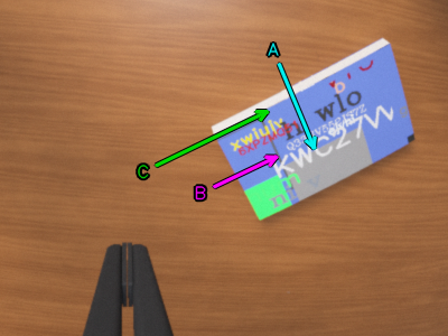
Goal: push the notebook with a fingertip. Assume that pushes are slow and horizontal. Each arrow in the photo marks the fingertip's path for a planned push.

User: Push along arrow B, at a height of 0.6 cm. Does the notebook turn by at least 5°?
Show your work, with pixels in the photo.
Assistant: The push goes from [214, 186] to [276, 157].
In the photo, it goes mostly right.
The center of mass is at [321, 134].
The push's line passes through the center of mass.
Pushing right, through the center of mass, slides it with almost no turn.
Answer: No
